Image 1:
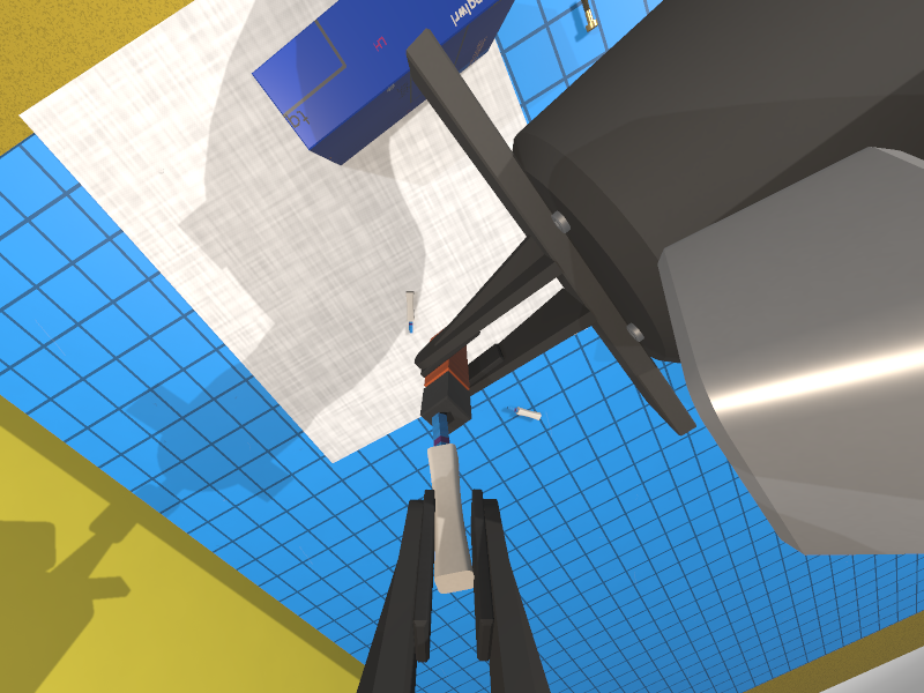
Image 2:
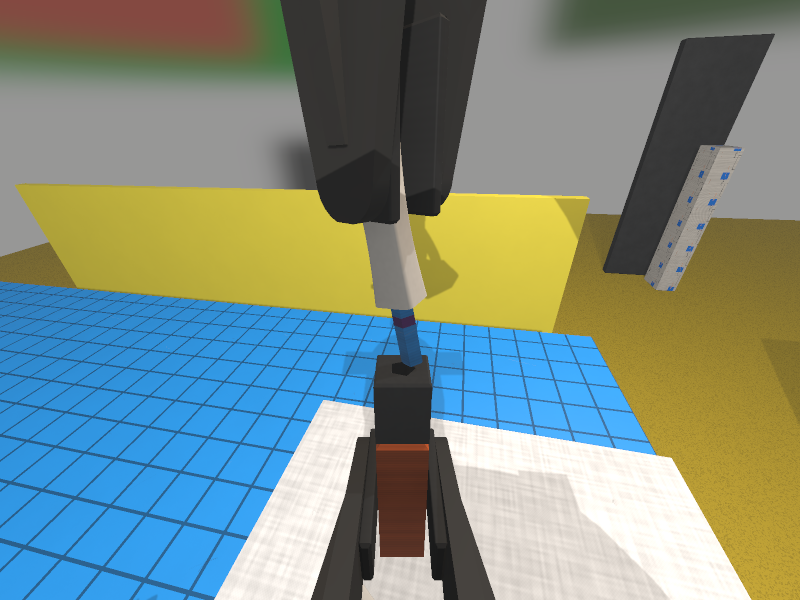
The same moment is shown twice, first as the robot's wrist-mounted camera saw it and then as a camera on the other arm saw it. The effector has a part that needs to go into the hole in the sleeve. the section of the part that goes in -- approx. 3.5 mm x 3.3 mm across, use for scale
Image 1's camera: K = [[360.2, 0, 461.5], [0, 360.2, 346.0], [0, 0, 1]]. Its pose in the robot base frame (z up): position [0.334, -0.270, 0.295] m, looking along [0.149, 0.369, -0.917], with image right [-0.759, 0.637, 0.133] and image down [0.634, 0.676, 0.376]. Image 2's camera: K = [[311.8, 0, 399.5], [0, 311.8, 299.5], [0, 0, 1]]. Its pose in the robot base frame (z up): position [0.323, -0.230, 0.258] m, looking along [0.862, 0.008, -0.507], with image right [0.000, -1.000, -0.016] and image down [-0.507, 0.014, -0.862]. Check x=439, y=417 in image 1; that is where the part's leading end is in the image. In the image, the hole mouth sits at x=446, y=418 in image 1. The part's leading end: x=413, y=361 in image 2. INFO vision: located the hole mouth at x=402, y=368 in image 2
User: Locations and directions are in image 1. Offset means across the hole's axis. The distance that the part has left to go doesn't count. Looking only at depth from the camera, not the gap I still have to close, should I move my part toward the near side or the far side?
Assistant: Toward the far side.
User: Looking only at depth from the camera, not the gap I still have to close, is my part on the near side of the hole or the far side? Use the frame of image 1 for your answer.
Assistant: It's on the near side.
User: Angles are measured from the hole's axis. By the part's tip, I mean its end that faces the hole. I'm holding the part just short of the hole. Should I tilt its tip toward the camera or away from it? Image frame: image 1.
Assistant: Away from the camera.
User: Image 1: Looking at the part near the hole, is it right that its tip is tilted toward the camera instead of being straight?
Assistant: Yes
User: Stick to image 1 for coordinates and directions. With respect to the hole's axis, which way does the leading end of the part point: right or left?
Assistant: left
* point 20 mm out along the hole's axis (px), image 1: x=444, y=483
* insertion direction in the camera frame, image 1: [-0.02, -0.45, 0.90]
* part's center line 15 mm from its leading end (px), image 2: x=396, y=275
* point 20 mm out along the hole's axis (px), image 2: x=403, y=248
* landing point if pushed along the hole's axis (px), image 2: x=412, y=366
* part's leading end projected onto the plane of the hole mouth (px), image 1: x=439, y=414
